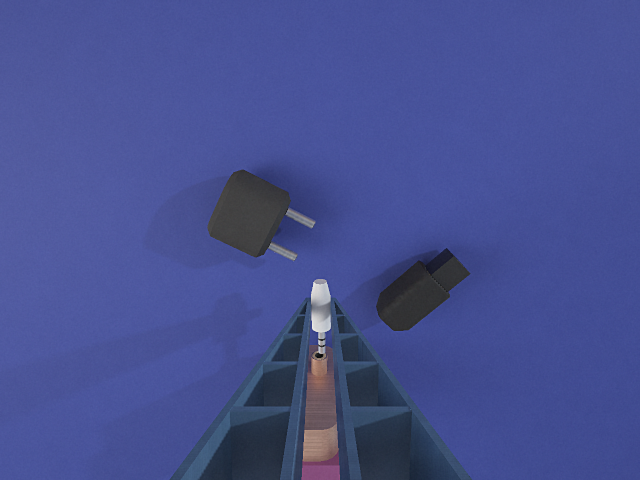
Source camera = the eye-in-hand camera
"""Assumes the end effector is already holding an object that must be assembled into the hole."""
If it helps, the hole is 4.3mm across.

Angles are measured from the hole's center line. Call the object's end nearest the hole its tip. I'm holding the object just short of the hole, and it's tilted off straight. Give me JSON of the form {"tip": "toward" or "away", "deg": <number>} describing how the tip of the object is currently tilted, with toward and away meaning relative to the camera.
{"tip": "toward", "deg": 2}
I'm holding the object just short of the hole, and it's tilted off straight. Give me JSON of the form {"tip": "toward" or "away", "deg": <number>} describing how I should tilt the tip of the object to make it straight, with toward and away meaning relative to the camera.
{"tip": "away", "deg": 2}
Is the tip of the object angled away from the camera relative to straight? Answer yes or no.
no
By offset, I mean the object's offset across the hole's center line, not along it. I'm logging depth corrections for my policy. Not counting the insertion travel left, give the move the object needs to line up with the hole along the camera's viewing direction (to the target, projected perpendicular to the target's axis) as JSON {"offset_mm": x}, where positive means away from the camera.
{"offset_mm": 1}
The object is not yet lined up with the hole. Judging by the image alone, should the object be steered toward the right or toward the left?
Toward the left
